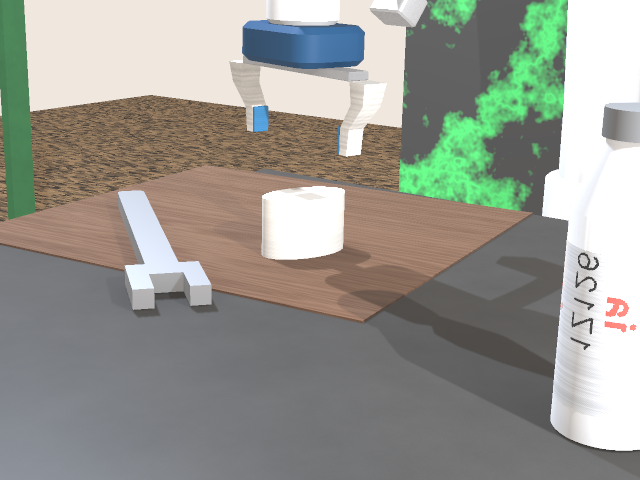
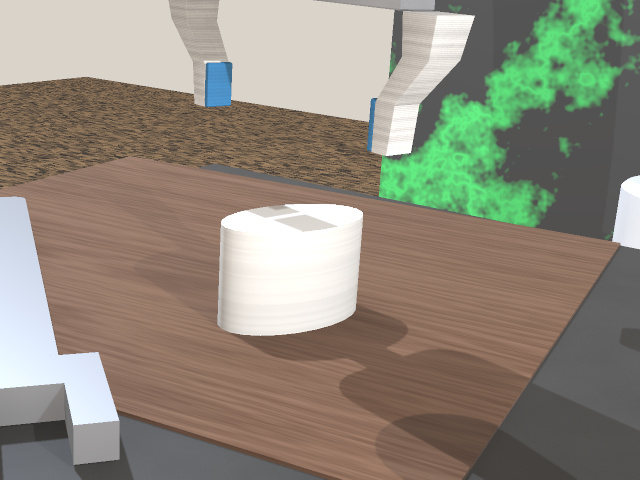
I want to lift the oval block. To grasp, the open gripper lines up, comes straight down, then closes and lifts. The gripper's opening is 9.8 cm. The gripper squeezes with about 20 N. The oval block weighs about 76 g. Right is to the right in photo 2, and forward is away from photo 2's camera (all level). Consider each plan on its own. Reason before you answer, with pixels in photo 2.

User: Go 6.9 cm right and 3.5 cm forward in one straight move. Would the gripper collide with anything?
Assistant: Path of the gripper's tip: [291, 125] to [452, 121]
Height above the table: 8.1 cm to 8.1 cm
Nothing is in the way.
Answer: No

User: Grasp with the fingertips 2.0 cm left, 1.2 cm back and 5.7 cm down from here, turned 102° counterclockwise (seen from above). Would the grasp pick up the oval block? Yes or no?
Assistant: Open fingertips: [144, 298] and [306, 244]
Their height above the table: 2.4 cm
Way in: a finger hits the oval block at [314, 204].
Answer: No
